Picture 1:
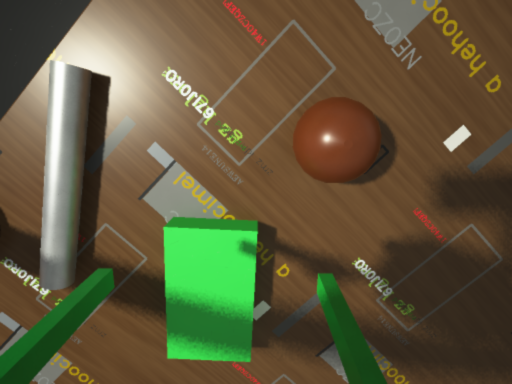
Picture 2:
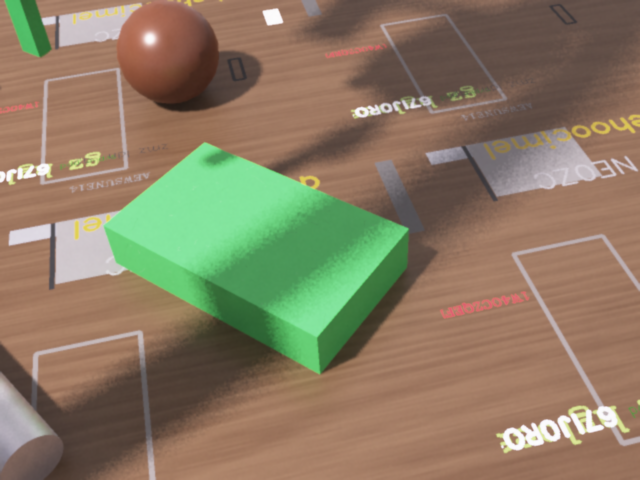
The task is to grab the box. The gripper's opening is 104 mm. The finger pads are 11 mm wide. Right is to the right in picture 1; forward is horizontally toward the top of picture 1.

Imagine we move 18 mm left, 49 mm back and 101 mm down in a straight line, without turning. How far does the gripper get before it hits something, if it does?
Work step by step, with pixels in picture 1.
Path of the gripper's tip: [215, 278] to [214, 268]
Height above the table: 125 mm to 24 mm
Nothing is in the way.
Answer: All the way
